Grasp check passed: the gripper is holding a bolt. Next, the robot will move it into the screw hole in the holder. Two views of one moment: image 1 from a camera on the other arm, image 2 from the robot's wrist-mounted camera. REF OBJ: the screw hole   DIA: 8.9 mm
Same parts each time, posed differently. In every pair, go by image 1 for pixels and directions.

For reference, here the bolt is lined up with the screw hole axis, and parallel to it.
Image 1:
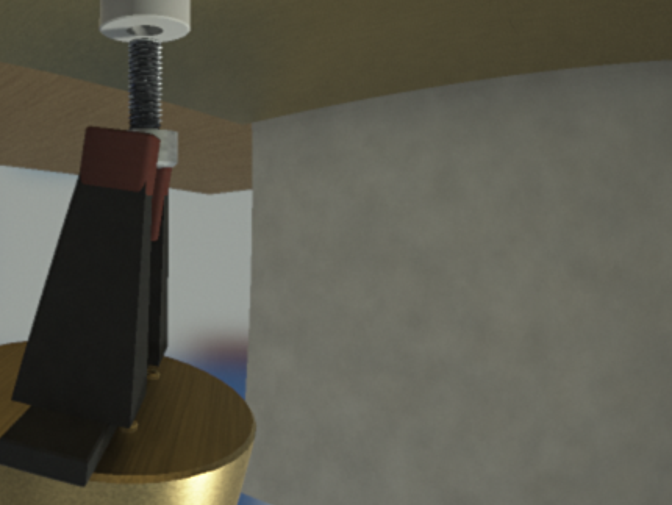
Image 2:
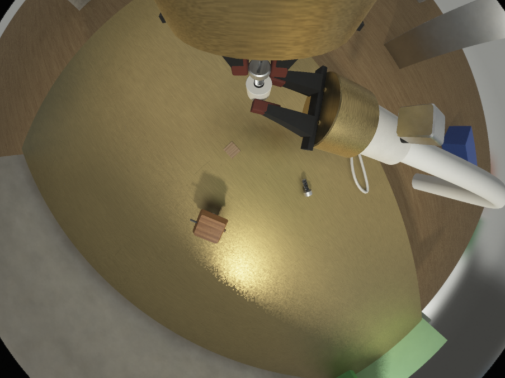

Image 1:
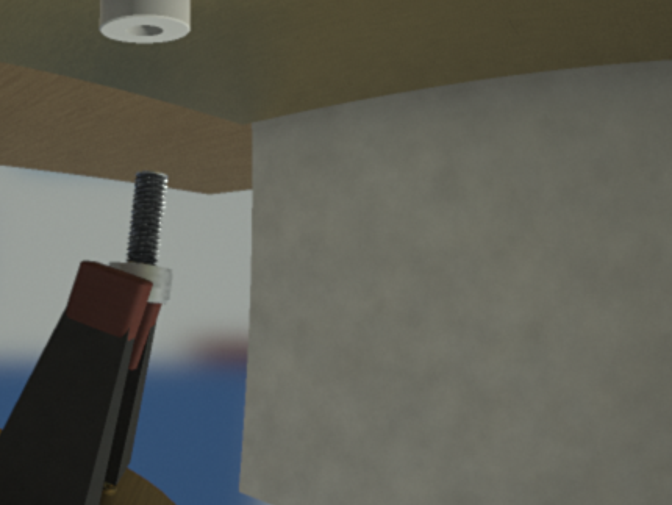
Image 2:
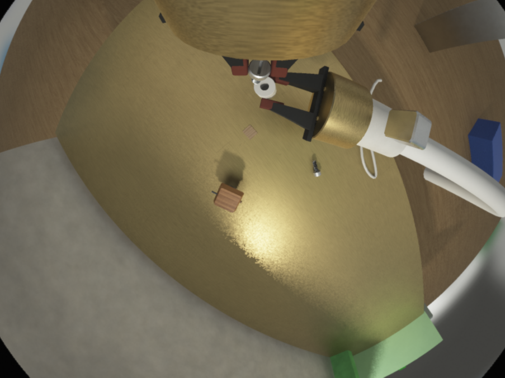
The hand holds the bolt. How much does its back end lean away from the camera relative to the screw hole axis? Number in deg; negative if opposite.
-12.3
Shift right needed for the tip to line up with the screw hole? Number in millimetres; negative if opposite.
-1.7
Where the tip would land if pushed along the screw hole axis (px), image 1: (151, 34)
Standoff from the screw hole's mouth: 34.8 mm

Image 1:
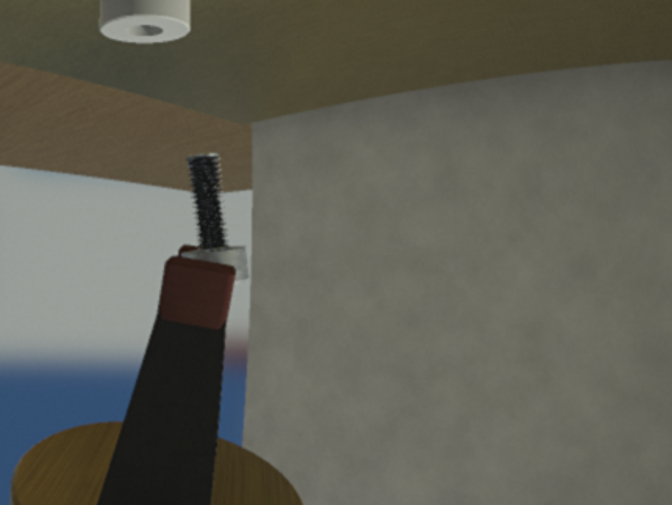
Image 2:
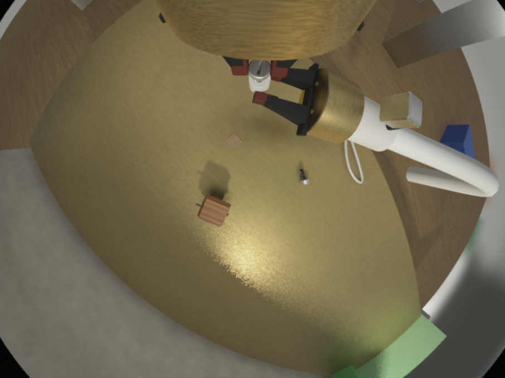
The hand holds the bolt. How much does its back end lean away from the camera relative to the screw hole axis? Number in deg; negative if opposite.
-2.8
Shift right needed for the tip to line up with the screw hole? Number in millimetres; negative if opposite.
-13.3
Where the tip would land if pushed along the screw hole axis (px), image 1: (201, 30)
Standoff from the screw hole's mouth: 30.3 mm

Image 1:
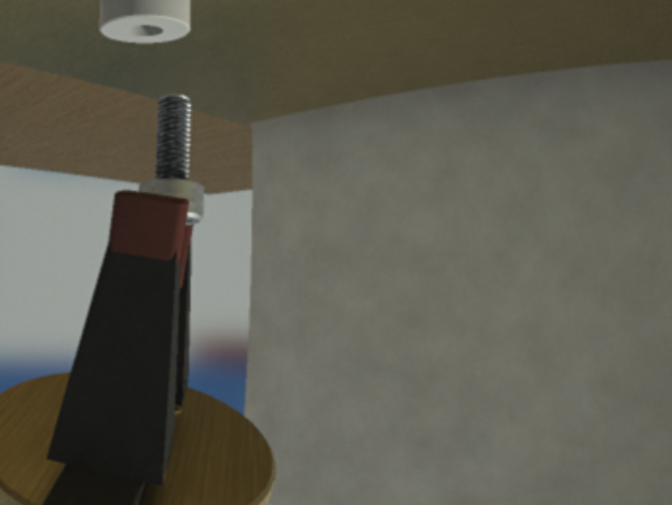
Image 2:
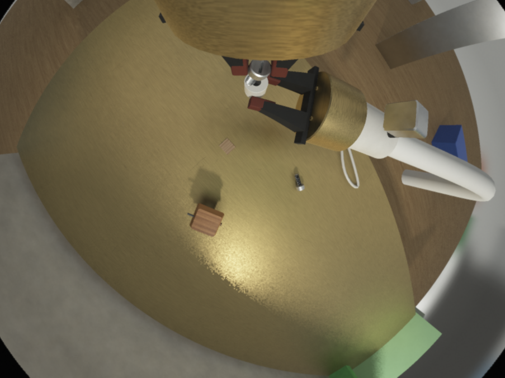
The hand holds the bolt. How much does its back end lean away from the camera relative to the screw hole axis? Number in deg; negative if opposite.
-13.4
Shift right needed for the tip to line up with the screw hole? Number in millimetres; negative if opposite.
-7.0
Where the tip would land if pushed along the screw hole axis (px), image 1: (174, 36)
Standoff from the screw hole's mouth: 16.3 mm
